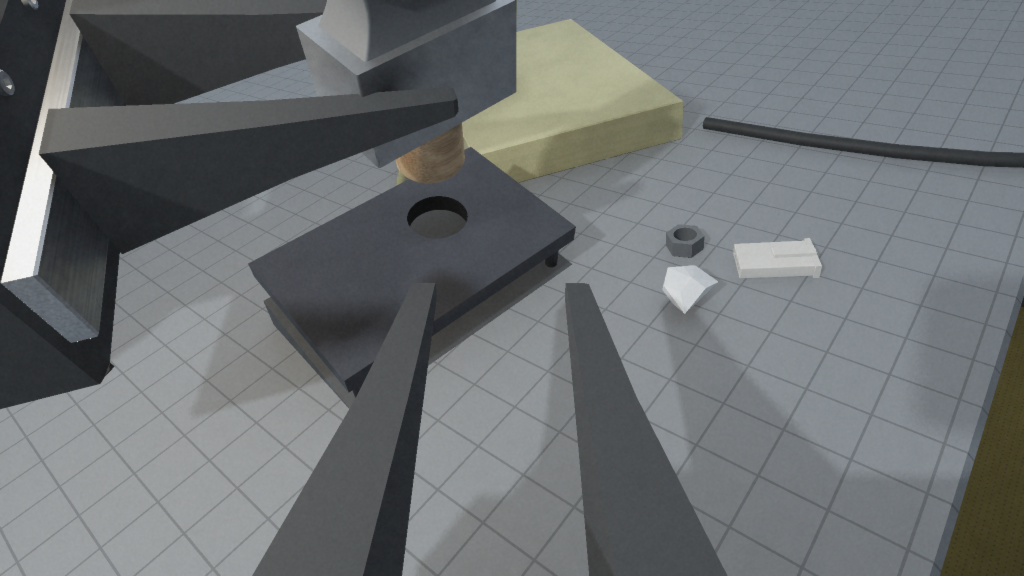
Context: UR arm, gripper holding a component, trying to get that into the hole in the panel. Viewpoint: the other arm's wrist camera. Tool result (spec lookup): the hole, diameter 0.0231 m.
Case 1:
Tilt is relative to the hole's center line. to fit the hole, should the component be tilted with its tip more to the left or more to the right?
left

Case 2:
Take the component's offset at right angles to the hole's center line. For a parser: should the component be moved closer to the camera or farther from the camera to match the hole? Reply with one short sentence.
It should be moved farther from the camera.

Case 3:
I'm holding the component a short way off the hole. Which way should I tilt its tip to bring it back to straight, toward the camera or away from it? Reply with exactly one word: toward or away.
toward
